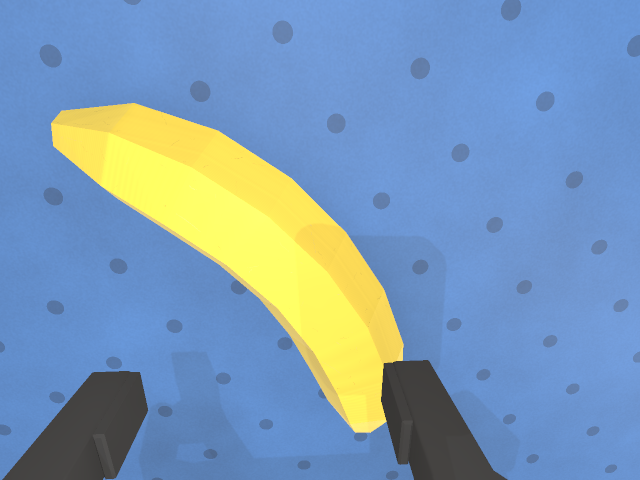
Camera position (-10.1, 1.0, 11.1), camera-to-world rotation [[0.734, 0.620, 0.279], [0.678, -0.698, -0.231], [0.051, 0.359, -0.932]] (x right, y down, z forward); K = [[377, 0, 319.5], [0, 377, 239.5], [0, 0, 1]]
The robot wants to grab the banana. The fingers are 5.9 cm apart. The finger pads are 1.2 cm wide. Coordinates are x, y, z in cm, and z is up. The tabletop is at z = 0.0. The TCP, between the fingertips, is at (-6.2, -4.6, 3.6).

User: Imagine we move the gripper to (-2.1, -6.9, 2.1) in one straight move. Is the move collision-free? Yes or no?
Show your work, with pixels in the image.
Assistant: Path of the gripper's tip: (265, 385) to (320, 458)
Height above the table: 3.6 cm to 2.1 cm
Nothing is in the way.
Answer: Yes
